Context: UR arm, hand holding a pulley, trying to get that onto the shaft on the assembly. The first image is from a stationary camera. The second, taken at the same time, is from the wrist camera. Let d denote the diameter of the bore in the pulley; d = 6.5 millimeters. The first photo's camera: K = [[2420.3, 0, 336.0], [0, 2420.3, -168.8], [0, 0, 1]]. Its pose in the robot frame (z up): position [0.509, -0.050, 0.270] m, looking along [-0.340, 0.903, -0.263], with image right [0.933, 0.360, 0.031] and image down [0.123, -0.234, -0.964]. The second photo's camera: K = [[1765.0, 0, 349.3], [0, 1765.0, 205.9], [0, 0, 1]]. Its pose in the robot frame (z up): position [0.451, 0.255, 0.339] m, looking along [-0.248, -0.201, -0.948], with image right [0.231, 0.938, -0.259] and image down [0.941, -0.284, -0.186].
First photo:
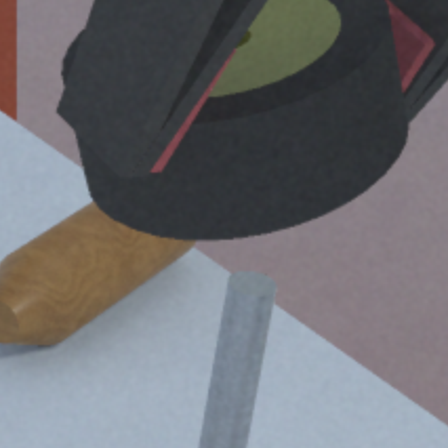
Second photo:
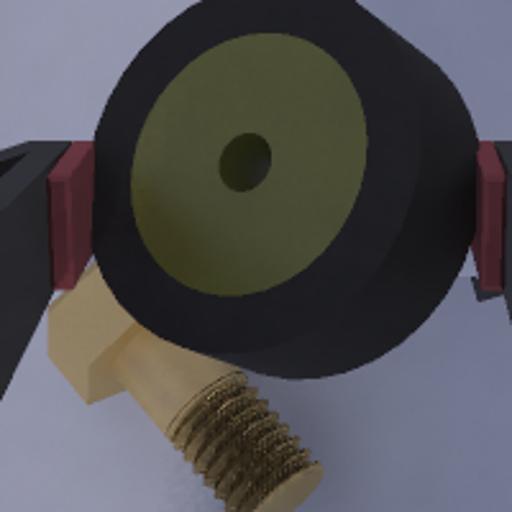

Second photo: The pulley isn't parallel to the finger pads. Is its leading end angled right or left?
right
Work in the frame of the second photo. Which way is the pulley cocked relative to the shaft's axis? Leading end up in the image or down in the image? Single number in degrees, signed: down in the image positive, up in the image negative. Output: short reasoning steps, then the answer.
Leading end at (318, 201)
10 mm back along its center line: (274, 178)
If it were straight, that would be at (296, 197)
The difference has a component of 19.7 px up in the image
At about 9.24 px/mm, that's 19.7 / 9.24 = 2.1 mm
Its rear end leans asin(2.1 / 10) = 12° that way, so its leading end points down in the image
Answer: 12
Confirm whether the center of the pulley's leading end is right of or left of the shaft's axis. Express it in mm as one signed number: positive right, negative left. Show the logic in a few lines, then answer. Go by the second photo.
Leading end at (318, 201), shaft at (350, 242)
Gap along the axis ≈ 16.6 mm
Pushed straight on, it lands at (351, 208)
Its miss has a component of 0.6 px right
Scale that way ≈ 7.97 px/mm
Offset = 0.6 / 7.97 = 0.1 mm
Answer: 0.1
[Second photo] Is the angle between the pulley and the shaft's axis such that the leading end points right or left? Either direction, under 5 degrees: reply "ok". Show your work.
Leading end at (318, 201)
10 mm back along its center line: (274, 178)
If it were straight, that would be at (296, 197)
The difference has a component of 22.8 px left
At about 8.95 px/mm, that's 22.8 / 8.95 = 2.5 mm
Its rear end leans asin(2.5 / 10) = 14° that way, so its leading end points right
Answer: right
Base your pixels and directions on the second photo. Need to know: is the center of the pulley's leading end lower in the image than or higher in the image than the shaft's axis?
higher
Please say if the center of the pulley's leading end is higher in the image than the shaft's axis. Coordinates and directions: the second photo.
yes
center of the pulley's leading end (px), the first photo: (248, 153)
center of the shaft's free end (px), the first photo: (252, 283)
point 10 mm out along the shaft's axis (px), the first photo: (265, 213)
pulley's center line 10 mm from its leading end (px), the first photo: (234, 84)
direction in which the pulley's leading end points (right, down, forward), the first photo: [0.16, 0.91, 0.38]
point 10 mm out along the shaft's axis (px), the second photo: (331, 240)
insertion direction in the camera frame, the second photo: [0.22, 0.04, 0.97]
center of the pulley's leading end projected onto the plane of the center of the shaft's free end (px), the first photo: (227, 269)
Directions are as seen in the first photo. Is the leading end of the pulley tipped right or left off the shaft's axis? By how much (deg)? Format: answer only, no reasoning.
19 degrees right
